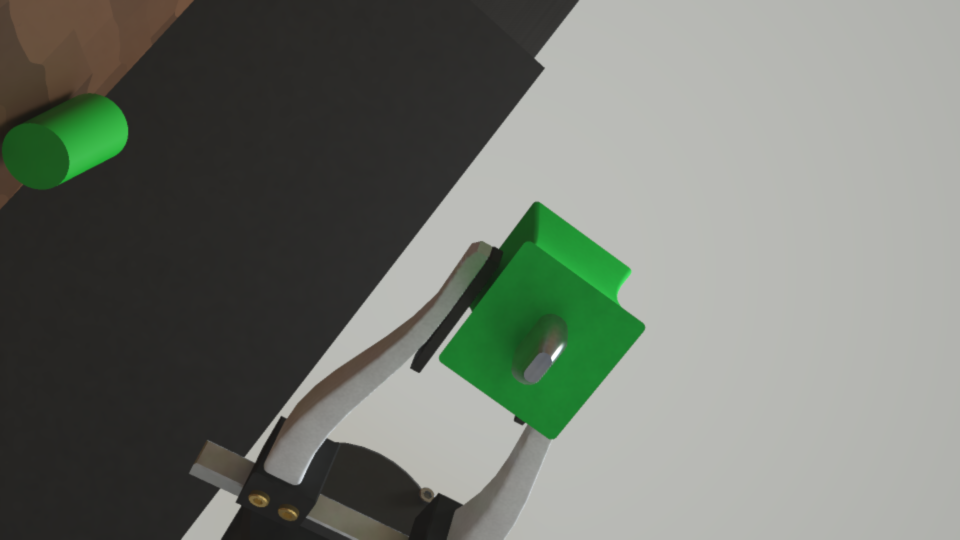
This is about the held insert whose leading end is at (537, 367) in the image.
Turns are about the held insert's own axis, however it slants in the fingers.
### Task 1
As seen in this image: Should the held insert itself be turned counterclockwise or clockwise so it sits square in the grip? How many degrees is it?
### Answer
counterclockwise, 6 degrees
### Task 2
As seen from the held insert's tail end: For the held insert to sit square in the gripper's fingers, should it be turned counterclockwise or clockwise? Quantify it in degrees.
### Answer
clockwise, 6 degrees
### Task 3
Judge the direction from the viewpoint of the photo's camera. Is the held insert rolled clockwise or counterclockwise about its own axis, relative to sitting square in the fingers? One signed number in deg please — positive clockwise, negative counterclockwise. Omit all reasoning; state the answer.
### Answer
+6
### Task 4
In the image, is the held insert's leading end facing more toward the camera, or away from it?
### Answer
toward
